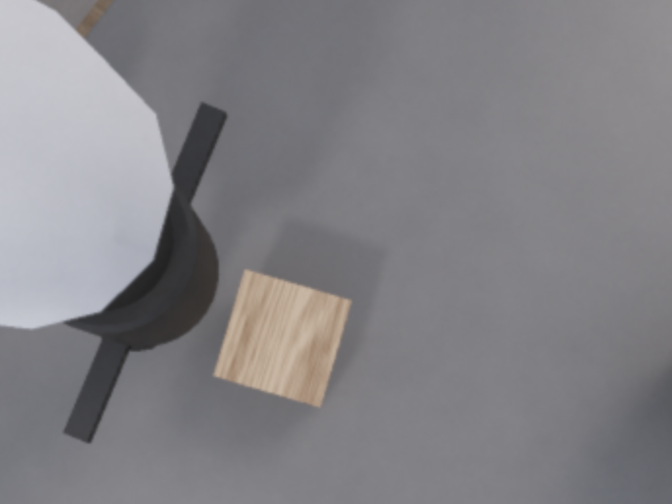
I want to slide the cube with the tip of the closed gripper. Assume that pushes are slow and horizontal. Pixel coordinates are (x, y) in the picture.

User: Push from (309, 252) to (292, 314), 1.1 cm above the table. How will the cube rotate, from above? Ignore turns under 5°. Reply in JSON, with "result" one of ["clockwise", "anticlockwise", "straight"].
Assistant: {"result": "straight"}
